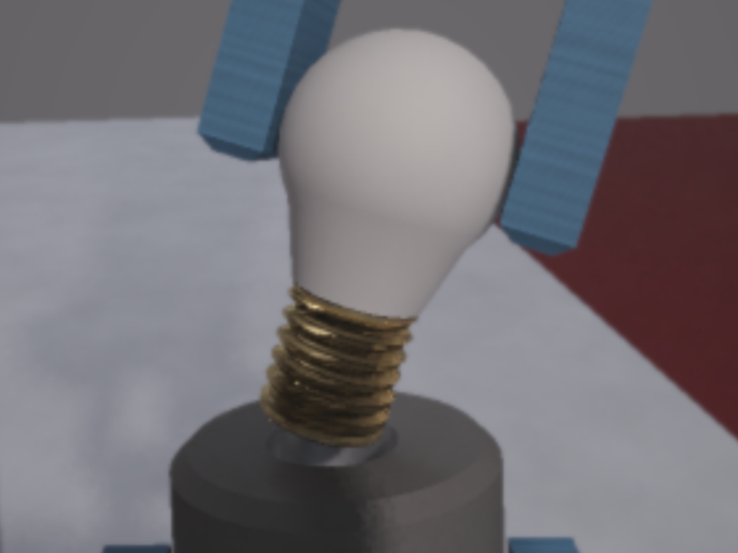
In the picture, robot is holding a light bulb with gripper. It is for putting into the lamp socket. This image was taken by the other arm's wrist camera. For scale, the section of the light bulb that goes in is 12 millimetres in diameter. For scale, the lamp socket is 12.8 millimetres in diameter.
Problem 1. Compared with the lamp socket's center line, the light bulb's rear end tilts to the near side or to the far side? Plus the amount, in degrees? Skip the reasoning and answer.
near side, 4 degrees

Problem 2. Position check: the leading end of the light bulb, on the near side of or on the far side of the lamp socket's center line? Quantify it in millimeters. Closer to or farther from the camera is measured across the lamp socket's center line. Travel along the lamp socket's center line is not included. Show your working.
Leading end at [320, 417], lamp socket at [332, 438]
Gap along the axis ≈ 3.7 mm
Pushed straight in, it lands at [321, 457]
Its miss has a component of 17.9 px to the near side
Scale that way ≈ 4.21 px/mm
Offset = 17.9 / 4.21 = 4.3 mm
So: near side, 4.3 mm

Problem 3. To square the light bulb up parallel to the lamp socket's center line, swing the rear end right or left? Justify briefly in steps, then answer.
Leading end at [320, 417]
30 mm back along its center line: [413, 96]
If it were straight, that would be at [308, 84]
The difference has a component of 102.6 px right
At about 11.38 px/mm, that's 102.6 / 11.38 = 9.0 mm
Its rear end leans asin(9.0 / 30) = 17° that way, so its leading end points left
So: left
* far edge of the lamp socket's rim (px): [331, 415]
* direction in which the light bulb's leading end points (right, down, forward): [-0.27, 0.96, 0.09]
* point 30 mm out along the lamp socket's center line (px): [322, 125]
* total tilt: 18 degrees
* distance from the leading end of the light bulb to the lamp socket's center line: 4.4 mm
